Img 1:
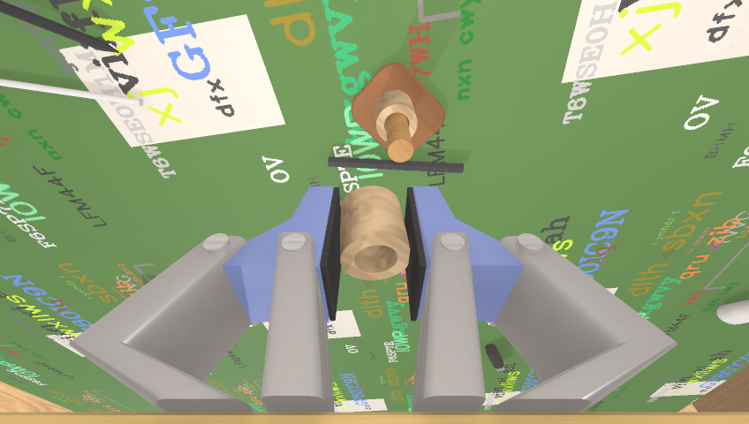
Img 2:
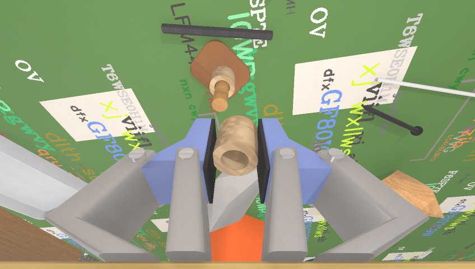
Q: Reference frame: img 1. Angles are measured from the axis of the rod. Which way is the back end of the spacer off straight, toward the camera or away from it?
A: Away from the camera, by 3°.
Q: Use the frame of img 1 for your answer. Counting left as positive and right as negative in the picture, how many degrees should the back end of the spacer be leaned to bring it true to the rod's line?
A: 5°
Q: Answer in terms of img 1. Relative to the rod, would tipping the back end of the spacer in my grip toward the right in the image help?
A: No
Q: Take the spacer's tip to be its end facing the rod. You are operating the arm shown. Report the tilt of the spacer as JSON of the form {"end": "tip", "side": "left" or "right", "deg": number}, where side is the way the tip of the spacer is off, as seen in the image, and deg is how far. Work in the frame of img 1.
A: {"end": "tip", "side": "left", "deg": 5}
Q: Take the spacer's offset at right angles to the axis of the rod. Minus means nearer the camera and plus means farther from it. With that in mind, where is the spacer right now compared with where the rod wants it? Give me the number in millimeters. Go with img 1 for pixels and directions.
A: +2.5 mm
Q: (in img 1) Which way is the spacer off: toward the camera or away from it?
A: Away from the camera, 2.5 mm.
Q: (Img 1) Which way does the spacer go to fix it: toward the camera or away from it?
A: Toward the camera, 2.5 mm.
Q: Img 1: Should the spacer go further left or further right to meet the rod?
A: right
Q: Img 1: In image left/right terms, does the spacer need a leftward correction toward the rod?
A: No
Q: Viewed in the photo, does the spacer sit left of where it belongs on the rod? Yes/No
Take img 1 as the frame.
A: Yes
